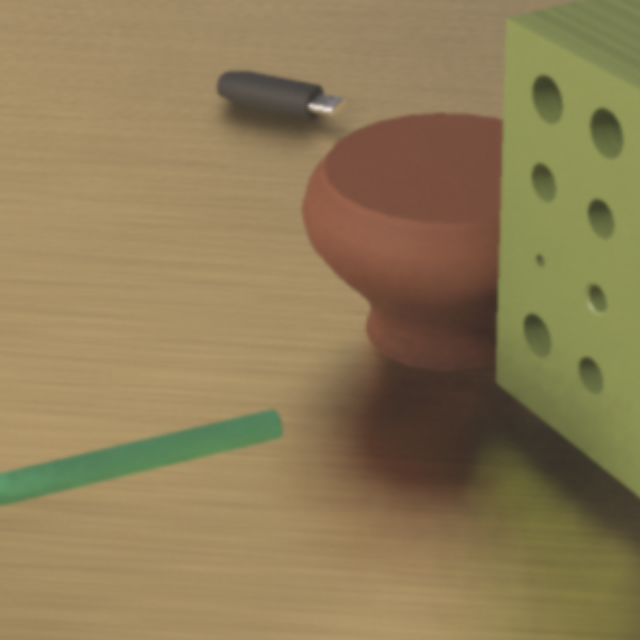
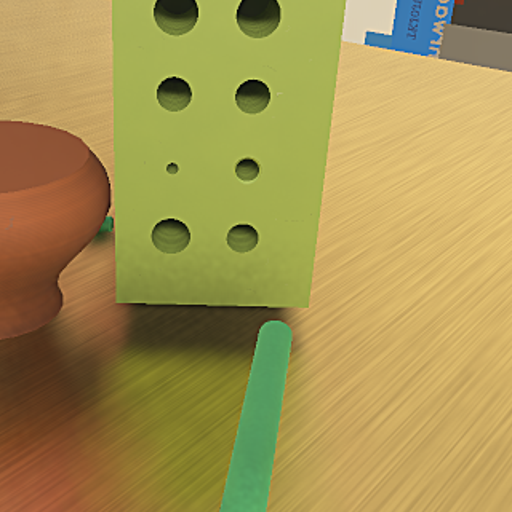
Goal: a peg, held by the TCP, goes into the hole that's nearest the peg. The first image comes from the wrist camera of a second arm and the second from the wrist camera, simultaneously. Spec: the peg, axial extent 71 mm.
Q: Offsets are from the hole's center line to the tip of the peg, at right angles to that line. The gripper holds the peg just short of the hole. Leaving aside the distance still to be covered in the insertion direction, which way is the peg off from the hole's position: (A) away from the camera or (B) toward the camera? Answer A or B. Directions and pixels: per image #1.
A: A
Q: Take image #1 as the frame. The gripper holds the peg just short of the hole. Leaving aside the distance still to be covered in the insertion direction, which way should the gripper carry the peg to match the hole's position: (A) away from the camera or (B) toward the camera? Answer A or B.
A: B
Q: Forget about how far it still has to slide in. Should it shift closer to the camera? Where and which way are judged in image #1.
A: Yes
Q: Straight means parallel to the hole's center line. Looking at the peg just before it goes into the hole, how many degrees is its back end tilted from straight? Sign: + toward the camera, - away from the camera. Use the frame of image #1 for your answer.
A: -8.7°
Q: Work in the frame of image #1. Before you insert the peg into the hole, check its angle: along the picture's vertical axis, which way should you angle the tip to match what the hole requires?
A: Up
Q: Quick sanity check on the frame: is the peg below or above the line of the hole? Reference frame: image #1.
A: Below
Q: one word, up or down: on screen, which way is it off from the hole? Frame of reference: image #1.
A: down
